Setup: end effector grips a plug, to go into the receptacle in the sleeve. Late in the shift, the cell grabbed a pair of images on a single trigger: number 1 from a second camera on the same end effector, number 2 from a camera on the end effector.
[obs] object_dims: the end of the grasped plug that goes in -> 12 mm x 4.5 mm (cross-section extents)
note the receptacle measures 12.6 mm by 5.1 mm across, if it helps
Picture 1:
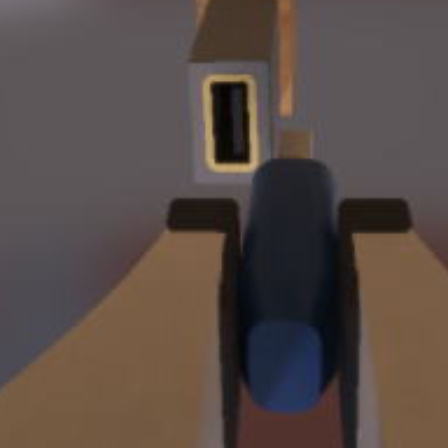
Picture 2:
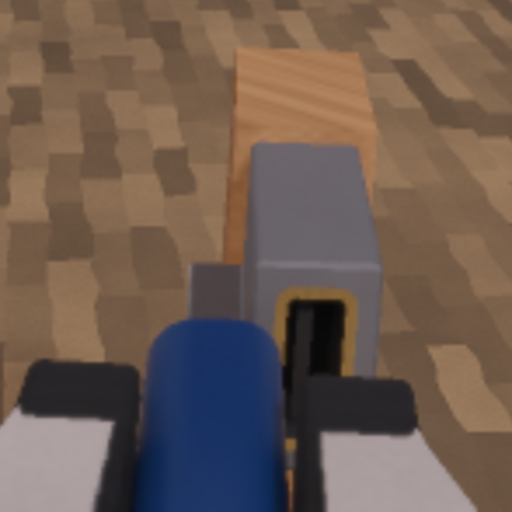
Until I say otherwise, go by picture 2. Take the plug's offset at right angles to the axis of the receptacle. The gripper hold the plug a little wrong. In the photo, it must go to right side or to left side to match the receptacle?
Right side

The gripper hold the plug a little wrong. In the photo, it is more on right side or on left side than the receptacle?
Left side

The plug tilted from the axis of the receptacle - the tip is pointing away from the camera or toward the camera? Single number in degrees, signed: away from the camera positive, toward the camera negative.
-1

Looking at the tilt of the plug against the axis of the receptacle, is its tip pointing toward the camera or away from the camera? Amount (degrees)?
1° toward

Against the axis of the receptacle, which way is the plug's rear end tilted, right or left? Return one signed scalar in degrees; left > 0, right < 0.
0

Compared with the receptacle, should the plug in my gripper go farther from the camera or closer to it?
It should go farther from the camera.

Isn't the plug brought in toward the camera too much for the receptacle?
Yes
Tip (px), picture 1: (296, 171)
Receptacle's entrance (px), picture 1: (230, 123)
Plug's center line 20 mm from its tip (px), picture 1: (291, 247)
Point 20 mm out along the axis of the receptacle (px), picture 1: (216, 193)
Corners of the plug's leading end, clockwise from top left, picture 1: (279, 130), (313, 130), (313, 210), (280, 210)
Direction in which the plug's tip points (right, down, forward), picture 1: [0.10, -0.36, 0.93]
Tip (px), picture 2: (211, 330)
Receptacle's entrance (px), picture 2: (312, 369)
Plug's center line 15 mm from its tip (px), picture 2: (208, 438)
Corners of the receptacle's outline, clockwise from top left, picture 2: (287, 298), (346, 299), (336, 439), (277, 438)
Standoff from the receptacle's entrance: 4 mm
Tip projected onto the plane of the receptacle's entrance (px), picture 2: (212, 307)
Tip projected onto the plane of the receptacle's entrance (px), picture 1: (297, 157)

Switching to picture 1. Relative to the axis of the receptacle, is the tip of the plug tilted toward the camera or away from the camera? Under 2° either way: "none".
none
